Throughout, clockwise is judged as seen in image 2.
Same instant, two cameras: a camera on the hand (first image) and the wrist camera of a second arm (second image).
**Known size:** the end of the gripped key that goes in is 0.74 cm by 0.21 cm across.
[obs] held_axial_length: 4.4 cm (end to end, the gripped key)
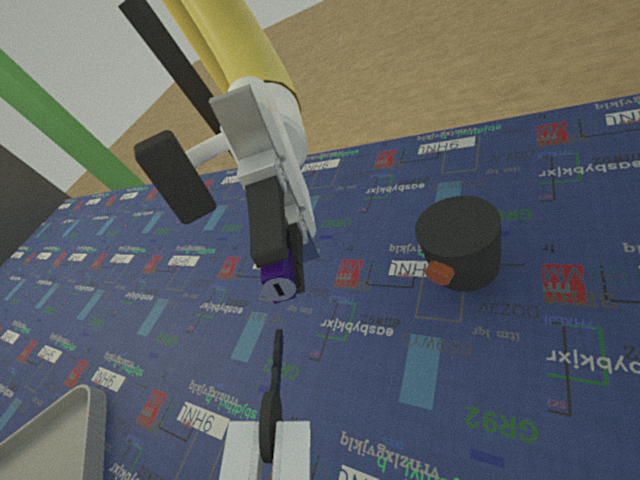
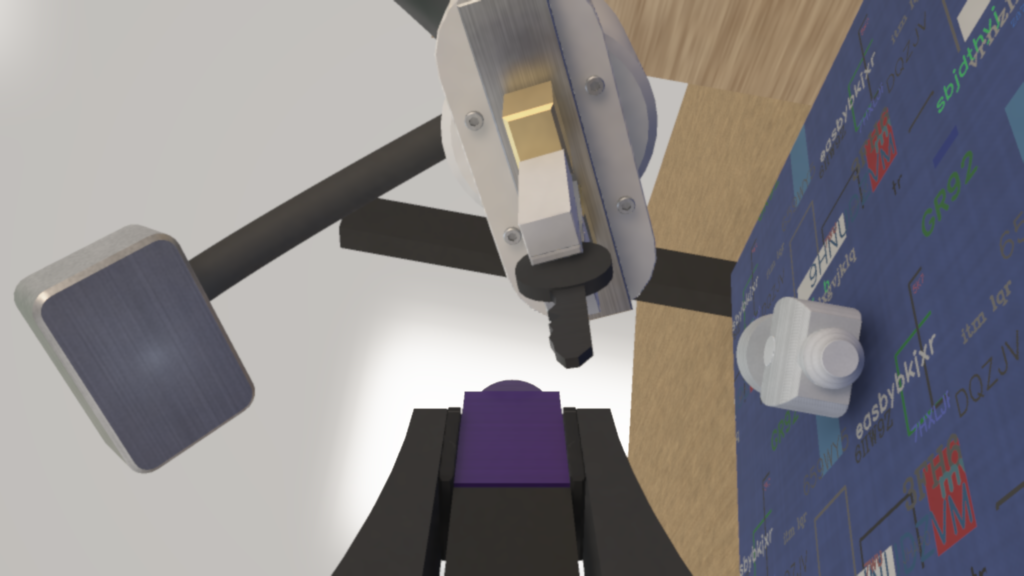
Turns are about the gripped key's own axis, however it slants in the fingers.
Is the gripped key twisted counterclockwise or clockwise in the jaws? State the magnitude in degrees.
7° clockwise

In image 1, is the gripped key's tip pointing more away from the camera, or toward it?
Away
